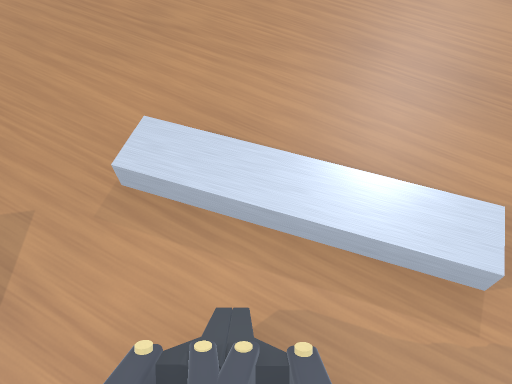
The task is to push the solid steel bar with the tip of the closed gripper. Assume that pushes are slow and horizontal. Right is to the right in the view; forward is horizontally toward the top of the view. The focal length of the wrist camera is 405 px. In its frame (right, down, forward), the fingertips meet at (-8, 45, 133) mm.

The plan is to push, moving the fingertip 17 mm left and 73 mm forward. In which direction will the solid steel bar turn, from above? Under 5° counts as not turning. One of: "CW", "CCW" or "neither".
CW
